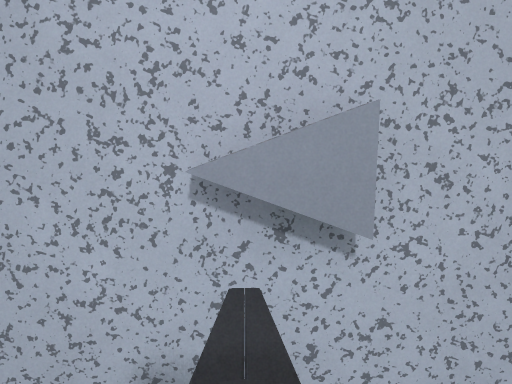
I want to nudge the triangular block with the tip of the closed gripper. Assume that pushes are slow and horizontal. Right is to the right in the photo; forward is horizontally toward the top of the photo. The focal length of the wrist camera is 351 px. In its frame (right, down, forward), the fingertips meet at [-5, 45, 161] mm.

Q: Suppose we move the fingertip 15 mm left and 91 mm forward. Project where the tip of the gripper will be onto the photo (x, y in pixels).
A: [207, 85]

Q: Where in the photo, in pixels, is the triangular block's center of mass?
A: [308, 169]

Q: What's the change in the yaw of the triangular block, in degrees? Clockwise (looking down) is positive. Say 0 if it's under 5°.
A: 39
